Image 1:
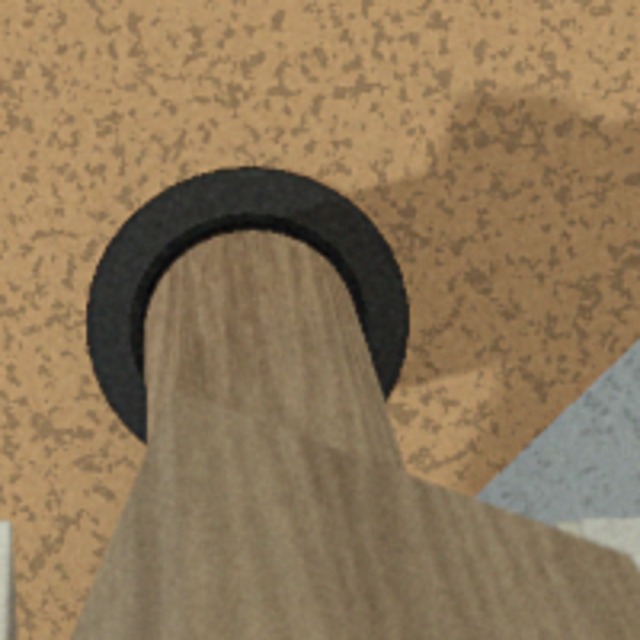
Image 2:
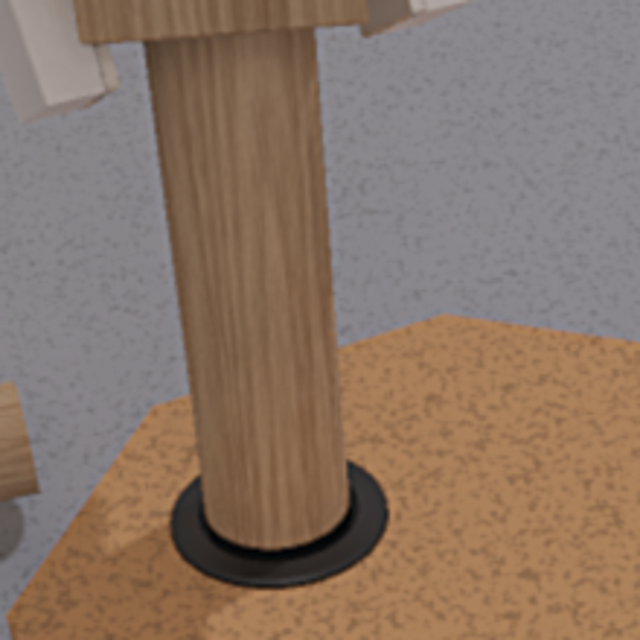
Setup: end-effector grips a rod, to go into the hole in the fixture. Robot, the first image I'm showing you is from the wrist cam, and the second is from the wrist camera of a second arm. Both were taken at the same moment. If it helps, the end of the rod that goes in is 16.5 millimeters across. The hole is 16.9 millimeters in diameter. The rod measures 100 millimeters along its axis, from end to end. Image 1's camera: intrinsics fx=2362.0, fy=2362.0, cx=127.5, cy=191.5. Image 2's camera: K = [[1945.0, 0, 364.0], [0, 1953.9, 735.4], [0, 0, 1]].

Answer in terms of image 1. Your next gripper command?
It's lined up and straight, so guide it straight in.
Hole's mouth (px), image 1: (248, 328)
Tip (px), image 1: (250, 333)
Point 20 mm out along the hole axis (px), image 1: (262, 413)
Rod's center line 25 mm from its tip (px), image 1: (269, 444)
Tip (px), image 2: (276, 502)
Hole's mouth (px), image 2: (278, 510)
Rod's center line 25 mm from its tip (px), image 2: (257, 313)
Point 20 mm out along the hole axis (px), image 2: (263, 363)
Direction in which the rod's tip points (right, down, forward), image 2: [0.05, 0.71, 0.70]
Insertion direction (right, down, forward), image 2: [0.05, 0.71, 0.70]
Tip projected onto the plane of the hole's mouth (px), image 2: (277, 511)
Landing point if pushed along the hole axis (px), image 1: (250, 328)
